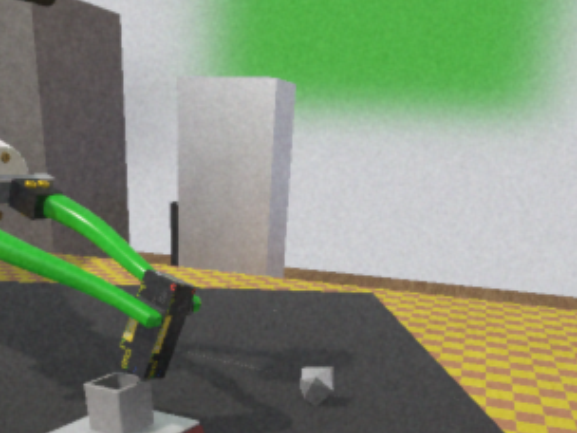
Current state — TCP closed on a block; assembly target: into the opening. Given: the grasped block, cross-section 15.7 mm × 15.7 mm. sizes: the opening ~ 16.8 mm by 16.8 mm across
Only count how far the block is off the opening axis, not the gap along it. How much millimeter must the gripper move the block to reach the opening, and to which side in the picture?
10 mm to the left

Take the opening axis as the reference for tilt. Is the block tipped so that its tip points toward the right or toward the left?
Its tip points toward the left.
